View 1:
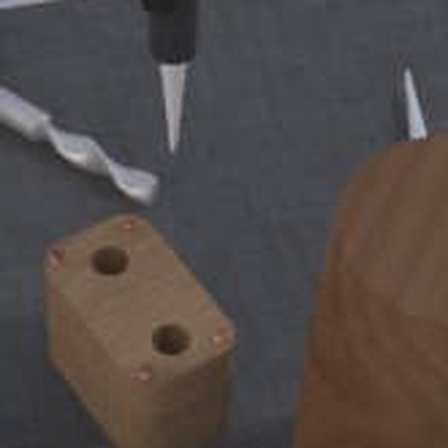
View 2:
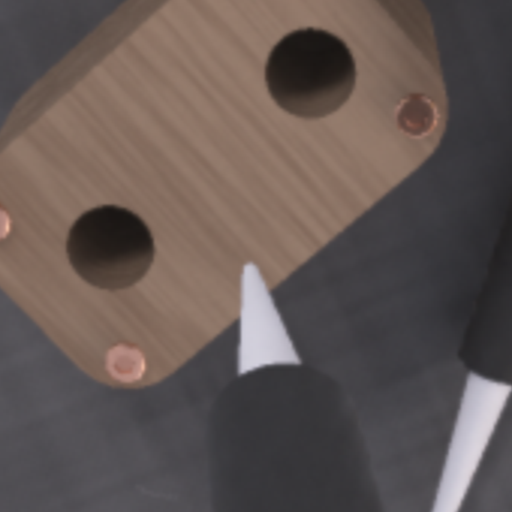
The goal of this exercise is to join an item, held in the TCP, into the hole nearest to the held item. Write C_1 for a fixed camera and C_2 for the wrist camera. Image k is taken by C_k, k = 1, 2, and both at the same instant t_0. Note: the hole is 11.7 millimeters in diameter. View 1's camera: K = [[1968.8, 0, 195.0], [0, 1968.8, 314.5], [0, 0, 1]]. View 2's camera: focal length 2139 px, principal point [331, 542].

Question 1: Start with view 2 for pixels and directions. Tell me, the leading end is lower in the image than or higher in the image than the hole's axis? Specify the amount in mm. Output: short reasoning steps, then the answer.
Leading end at [250, 271], hole at [310, 73]
Gap along the axis ≈ 77.7 mm
Pushed straight in, it lands at [273, 85]
Its miss has a component of 11.3 px down in the image
Scale that way ≈ 7.79 px/mm
Offset = 11.3 / 7.79 = 1.5 mm
Answer: 1.5 mm lower

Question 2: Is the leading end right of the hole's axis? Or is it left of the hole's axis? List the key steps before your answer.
Leading end at [250, 271], hole at [310, 73]
Gap along the axis ≈ 77.7 mm
Pushed straight in, it lands at [273, 85]
Its miss has a component of 37.0 px left
Scale that way ≈ 7.81 px/mm
Offset = 37.0 / 7.81 = 4.7 mm
Answer: left

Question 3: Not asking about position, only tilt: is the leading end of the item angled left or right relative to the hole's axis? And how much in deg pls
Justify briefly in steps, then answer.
Leading end at [250, 271]
50 mm back along its center line: [290, 478]
If it were straight, that would be at [225, 478]
The difference has a component of 65.3 px right
At about 13.49 px/mm, that's 65.3 / 13.49 = 4.8 mm
Its tail end leans asin(4.8 / 50) = 6° that way, so its leading end points left
Answer: 6 deg left
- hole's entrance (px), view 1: [171, 339]
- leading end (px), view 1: [173, 148]
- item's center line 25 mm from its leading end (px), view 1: [173, 89]
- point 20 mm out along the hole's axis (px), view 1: [172, 297]
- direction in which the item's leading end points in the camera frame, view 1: [-0.01, 0.54, 0.84]
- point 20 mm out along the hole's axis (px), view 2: [308, 111]
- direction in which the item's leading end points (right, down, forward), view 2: [-0.09, -0.42, 0.90]
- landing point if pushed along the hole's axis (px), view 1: [168, 326]
